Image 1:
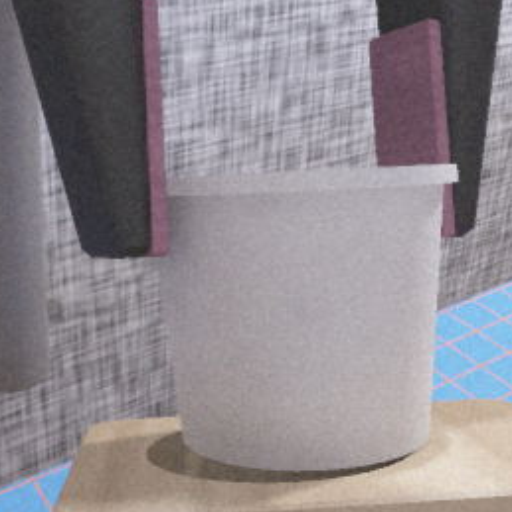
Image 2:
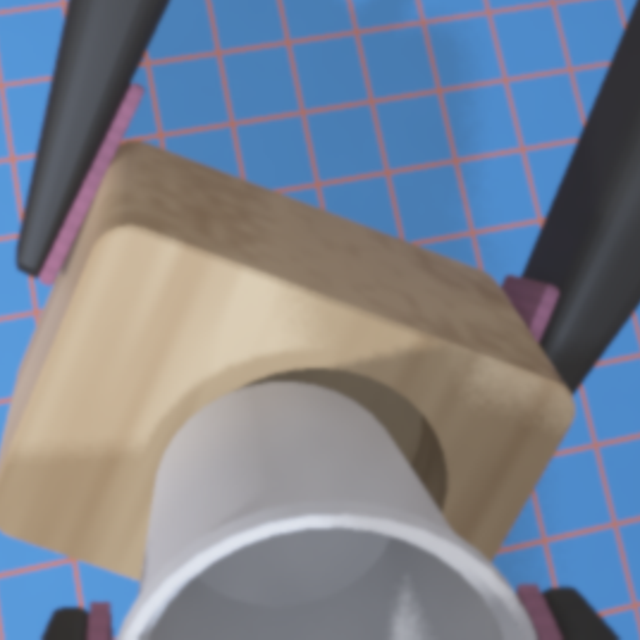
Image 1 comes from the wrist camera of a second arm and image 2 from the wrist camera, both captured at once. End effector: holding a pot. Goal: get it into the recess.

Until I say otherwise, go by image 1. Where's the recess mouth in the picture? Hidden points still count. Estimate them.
[279, 444]
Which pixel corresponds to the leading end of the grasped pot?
[304, 430]
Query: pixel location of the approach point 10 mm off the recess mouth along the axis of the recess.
[274, 356]
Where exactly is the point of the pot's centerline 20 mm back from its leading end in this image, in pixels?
[296, 260]
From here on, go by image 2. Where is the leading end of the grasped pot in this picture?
[280, 497]
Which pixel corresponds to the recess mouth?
[311, 487]
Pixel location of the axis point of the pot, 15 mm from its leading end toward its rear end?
[300, 587]
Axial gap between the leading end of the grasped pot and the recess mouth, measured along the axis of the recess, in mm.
1.1 mm
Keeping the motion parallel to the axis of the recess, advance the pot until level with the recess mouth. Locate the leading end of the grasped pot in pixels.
[279, 491]
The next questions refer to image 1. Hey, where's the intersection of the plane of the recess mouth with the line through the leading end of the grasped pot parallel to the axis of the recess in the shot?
[304, 439]
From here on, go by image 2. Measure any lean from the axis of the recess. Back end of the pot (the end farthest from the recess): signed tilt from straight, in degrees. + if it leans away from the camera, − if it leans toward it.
-3°
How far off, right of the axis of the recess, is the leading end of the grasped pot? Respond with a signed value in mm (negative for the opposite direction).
-3.7
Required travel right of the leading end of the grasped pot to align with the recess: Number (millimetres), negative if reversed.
3.7
